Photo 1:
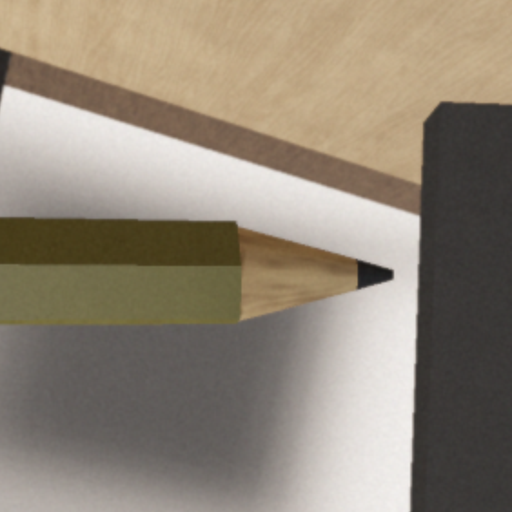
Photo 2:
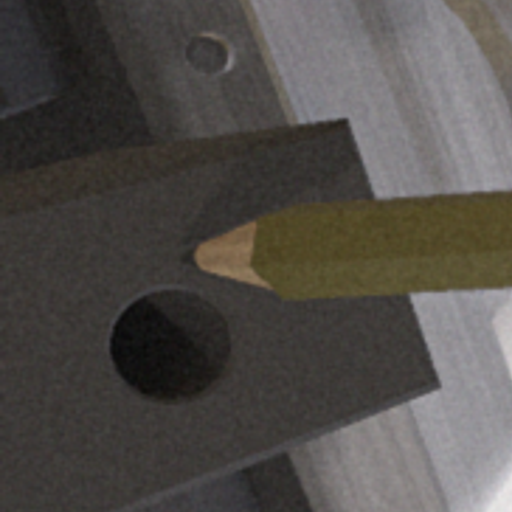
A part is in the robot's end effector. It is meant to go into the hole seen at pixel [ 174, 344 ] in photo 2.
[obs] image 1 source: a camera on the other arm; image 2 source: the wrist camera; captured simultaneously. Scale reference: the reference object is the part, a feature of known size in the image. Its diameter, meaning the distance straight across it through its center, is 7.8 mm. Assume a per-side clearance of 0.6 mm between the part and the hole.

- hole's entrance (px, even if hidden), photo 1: [416, 368]
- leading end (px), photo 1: [393, 274]
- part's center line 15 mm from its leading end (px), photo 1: [186, 273]
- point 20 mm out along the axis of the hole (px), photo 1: [154, 358]
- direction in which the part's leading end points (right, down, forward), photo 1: [0.97, -0.04, 0.25]
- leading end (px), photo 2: [182, 258]
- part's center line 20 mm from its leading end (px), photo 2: [375, 246]
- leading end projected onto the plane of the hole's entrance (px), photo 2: [170, 259]
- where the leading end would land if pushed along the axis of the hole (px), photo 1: [419, 275]
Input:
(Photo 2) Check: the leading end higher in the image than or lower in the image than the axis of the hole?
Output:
higher
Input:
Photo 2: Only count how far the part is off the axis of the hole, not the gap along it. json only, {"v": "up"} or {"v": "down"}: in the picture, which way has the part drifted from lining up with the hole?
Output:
{"v": "up"}
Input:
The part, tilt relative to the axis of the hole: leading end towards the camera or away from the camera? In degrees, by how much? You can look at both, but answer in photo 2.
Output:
15° towards
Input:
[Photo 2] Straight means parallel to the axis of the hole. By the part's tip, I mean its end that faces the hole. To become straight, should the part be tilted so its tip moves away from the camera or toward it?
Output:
It should be tilted so its tip moves away from the camera.
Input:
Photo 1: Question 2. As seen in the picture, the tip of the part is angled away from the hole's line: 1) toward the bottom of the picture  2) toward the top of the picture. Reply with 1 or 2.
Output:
2
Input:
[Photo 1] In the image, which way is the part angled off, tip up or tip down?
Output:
Tip up
